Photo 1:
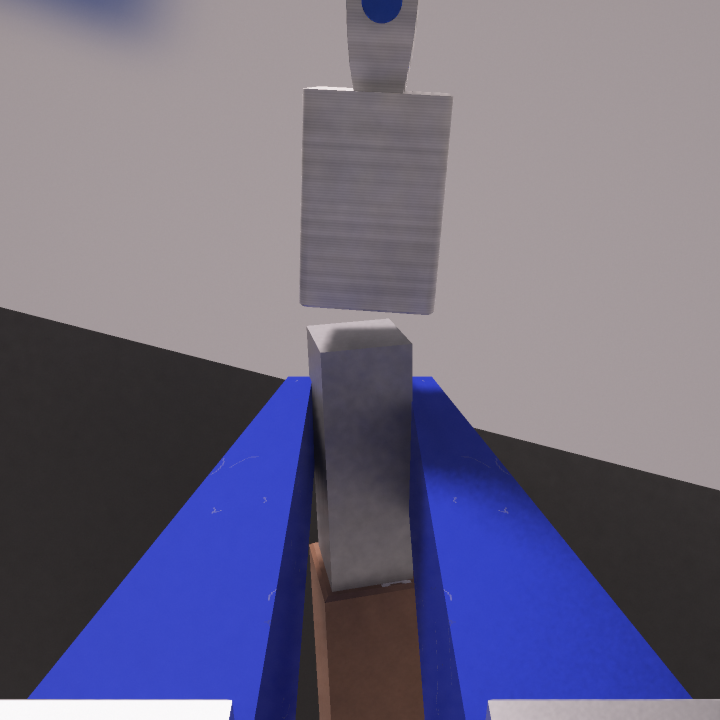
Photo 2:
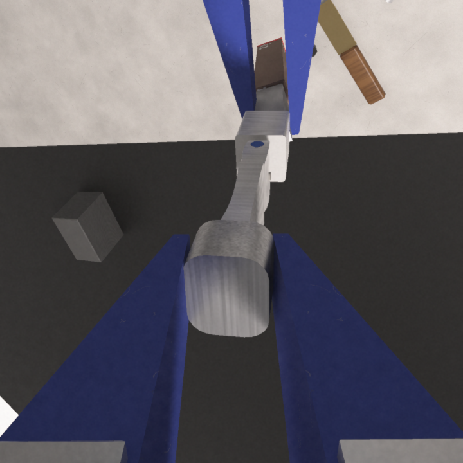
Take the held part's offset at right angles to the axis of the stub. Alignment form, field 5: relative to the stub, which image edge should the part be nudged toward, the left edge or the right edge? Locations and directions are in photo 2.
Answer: Right edge

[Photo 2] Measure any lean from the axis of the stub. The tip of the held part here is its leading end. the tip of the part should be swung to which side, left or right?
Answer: left

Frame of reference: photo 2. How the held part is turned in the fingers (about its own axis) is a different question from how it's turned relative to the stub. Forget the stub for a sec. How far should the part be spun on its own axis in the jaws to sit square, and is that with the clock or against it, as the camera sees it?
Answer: 2 degrees with the clock

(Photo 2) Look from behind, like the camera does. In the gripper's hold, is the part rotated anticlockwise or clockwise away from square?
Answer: It's rotated anticlockwise by 2 degrees.

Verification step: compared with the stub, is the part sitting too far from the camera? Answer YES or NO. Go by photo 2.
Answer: NO

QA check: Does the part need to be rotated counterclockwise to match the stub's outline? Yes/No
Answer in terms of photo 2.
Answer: Yes
